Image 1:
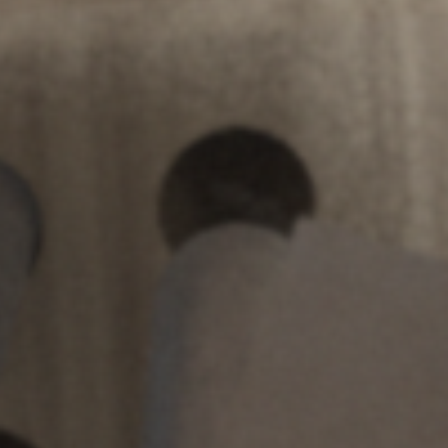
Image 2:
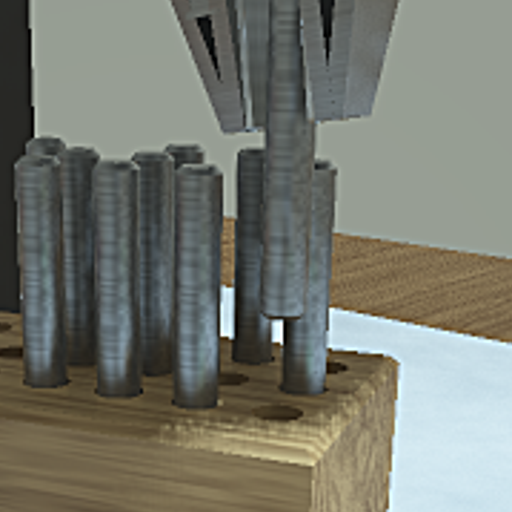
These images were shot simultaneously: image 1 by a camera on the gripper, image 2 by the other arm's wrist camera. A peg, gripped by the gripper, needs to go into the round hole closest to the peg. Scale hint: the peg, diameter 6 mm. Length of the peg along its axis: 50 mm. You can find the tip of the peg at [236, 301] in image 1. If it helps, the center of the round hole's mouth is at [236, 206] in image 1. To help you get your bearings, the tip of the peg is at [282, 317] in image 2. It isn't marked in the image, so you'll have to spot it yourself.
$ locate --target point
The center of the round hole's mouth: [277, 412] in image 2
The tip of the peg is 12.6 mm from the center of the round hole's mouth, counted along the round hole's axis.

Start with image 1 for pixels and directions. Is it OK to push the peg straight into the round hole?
Yes. It's lined up and straight, so push it straight in.
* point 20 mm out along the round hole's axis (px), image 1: [240, 377]
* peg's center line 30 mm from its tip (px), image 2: [293, 61]
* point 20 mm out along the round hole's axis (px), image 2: [283, 257]
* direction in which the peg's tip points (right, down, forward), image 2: [-0.01, 0.93, 0.36]
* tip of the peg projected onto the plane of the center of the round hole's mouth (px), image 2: [278, 412]
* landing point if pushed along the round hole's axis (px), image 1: [234, 203]

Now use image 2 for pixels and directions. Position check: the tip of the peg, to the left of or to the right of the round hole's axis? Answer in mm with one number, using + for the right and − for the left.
0
